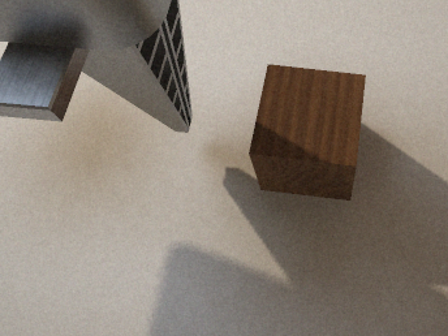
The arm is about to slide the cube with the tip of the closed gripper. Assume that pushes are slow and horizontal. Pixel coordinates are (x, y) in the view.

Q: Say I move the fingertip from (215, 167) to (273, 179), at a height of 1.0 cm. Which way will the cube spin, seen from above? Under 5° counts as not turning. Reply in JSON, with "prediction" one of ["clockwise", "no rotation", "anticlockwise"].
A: {"prediction": "anticlockwise"}

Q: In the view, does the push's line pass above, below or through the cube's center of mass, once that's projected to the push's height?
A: Below it

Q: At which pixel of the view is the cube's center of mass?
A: (310, 135)
